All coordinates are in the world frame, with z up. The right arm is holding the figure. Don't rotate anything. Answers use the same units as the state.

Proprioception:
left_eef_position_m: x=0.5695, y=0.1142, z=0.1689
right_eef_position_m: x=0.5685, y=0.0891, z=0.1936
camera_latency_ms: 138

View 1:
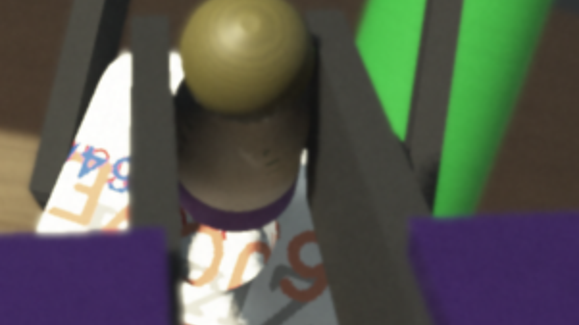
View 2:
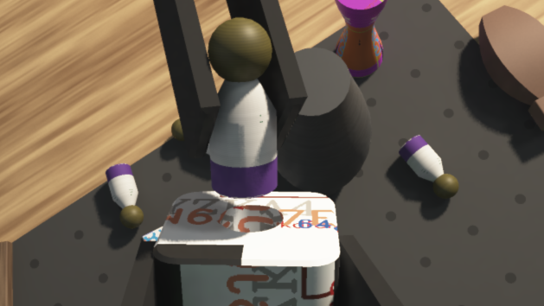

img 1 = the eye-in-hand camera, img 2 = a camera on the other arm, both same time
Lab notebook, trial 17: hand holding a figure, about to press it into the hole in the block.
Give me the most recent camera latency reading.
138 ms
